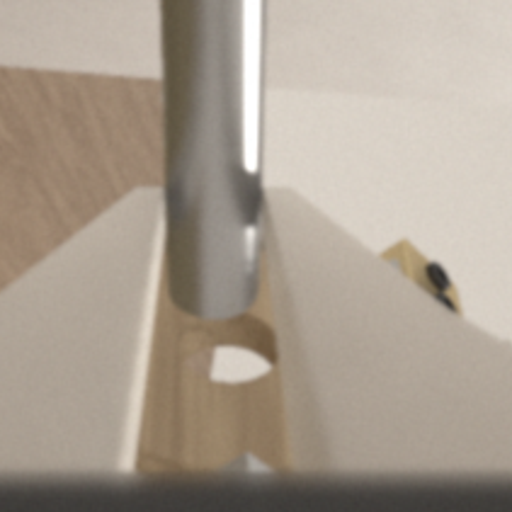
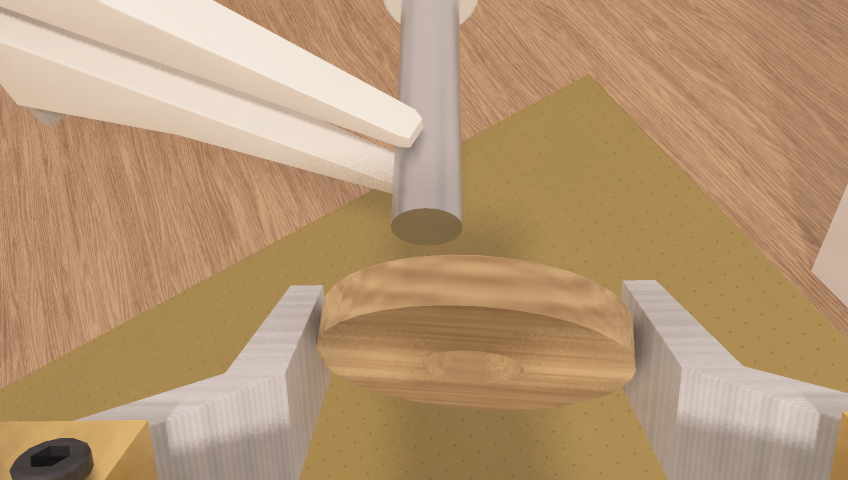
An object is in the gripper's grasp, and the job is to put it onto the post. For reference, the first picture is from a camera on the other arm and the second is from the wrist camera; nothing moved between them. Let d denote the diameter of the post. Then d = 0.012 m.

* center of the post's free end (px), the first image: [213, 286]
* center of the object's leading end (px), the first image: [228, 344]
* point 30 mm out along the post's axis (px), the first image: [213, 444]
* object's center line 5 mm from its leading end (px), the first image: [227, 371]
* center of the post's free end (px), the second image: [426, 227]
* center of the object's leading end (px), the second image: [475, 323]
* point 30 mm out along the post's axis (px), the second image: [423, 403]
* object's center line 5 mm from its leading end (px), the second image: [473, 355]
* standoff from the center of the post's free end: 18.3 mm
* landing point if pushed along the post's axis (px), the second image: [472, 220]
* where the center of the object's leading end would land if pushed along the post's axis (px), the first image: [229, 246]

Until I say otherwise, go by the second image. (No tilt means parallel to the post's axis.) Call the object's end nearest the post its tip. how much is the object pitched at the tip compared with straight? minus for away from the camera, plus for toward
+2°

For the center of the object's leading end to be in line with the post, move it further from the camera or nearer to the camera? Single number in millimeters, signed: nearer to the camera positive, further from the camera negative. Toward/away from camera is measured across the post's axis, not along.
-2.1

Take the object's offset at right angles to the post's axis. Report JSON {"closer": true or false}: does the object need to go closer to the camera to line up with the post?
{"closer": false}

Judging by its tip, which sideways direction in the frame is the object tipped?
Right
